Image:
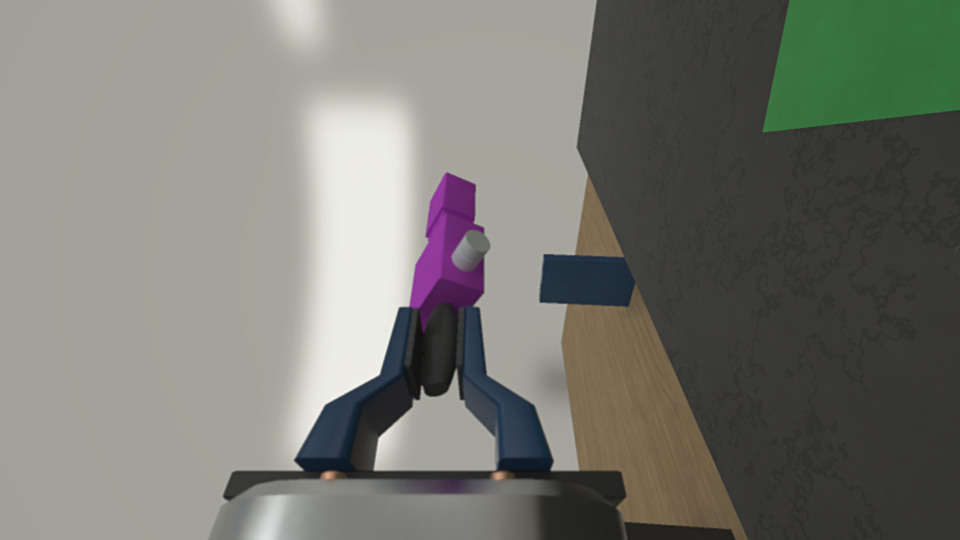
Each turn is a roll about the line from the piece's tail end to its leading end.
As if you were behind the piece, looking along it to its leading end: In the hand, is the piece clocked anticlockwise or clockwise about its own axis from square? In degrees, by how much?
Clockwise, 27°
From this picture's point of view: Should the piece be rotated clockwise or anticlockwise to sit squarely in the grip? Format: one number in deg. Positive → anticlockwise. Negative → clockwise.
27
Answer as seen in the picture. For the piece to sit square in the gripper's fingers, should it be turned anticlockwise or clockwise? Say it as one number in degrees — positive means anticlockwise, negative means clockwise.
27
